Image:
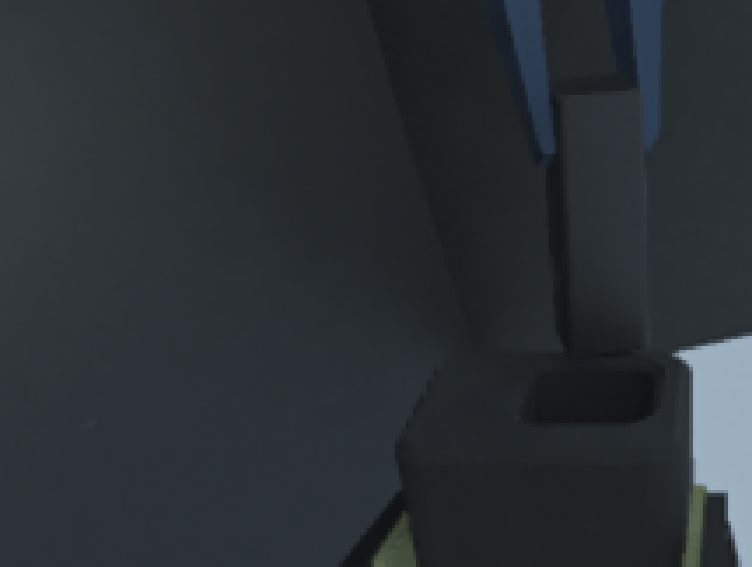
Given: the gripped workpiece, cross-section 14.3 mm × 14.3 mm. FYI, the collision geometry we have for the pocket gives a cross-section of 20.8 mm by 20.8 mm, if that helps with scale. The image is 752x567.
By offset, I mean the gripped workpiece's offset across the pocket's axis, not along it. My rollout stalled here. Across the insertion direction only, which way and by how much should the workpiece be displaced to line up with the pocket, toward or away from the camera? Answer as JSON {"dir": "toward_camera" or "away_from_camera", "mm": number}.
{"dir": "toward_camera", "mm": 17.5}
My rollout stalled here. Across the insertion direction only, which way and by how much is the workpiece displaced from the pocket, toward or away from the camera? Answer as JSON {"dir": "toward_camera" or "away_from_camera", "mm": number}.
{"dir": "away_from_camera", "mm": 17.5}
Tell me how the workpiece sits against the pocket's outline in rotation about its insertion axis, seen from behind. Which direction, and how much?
Counterclockwise, 20 degrees
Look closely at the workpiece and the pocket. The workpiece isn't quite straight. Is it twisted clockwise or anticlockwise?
anticlockwise
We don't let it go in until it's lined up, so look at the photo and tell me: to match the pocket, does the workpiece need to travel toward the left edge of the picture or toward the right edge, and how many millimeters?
Toward the left edge, 2.6 mm
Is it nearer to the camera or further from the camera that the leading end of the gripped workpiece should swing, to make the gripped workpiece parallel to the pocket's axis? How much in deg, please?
0°
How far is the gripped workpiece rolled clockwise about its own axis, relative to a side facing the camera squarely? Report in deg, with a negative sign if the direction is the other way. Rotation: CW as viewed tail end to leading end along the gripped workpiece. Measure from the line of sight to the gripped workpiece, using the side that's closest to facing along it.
-12
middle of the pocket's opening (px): (588, 388)
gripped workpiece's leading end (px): (601, 338)
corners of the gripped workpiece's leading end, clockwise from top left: (553, 327), (630, 316), (651, 348), (569, 361)
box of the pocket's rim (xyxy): [512, 360, 657, 420]
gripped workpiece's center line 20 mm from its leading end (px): (595, 229)
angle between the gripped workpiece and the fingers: 30°
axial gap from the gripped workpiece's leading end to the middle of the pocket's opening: 0.8 mm
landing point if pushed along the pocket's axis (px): (601, 341)
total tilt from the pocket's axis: 0°
